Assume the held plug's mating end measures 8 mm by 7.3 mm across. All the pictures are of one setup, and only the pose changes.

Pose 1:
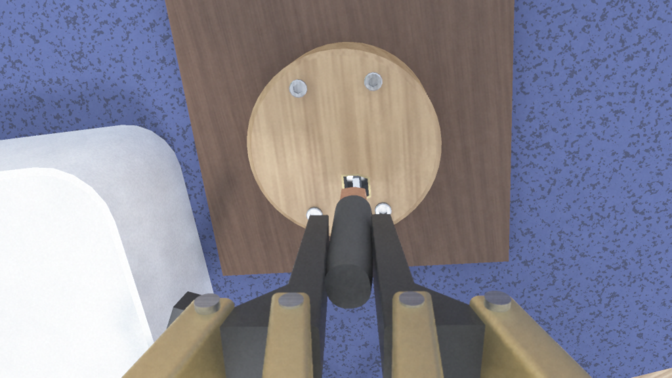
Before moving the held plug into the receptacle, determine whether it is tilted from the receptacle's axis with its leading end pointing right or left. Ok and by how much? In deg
left, 1°
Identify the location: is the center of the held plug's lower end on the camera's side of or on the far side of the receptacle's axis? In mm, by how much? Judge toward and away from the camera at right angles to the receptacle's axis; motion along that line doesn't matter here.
camera's side, 0.1 mm
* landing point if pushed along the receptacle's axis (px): [356, 187]

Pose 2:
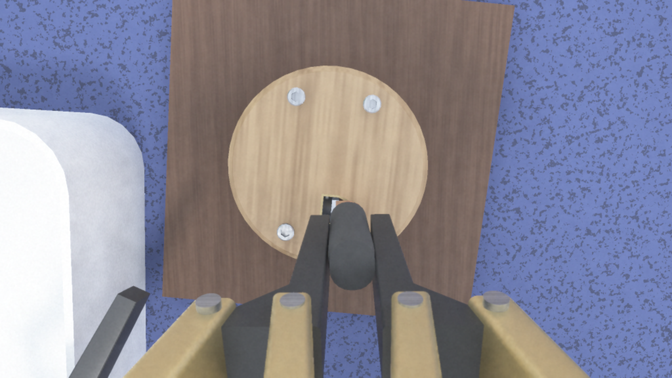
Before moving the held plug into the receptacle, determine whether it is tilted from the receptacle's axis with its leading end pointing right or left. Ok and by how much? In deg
0°
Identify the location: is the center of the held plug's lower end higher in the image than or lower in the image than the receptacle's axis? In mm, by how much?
lower, 0.4 mm
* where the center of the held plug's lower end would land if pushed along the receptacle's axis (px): [347, 211]
